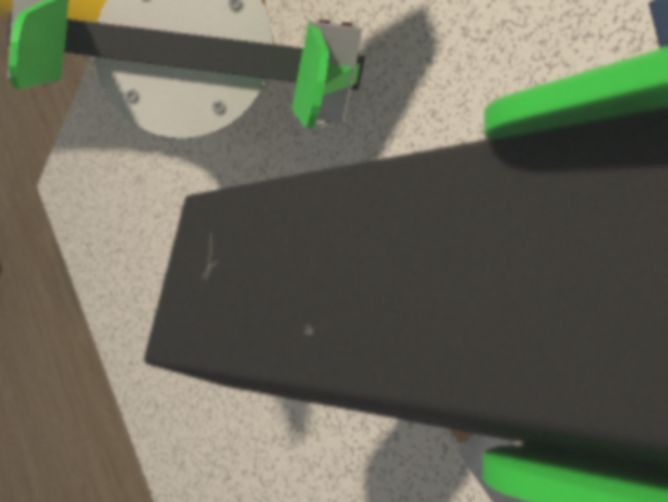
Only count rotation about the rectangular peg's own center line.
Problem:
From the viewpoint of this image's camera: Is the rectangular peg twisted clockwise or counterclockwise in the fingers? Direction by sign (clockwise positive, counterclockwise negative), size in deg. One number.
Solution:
16
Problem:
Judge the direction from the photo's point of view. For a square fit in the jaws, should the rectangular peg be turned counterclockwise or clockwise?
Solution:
counterclockwise
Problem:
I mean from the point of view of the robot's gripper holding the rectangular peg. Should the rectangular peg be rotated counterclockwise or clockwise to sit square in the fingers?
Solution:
counterclockwise
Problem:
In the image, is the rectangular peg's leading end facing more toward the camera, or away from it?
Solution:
away
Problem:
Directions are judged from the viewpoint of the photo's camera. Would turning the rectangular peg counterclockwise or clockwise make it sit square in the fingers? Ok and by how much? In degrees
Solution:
counterclockwise, 16 degrees
